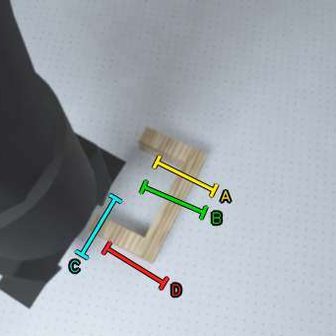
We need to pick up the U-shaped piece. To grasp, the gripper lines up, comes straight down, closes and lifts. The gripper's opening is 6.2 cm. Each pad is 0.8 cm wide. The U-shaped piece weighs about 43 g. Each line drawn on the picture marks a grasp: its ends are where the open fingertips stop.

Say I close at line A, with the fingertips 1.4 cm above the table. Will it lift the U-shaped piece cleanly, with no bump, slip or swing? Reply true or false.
true
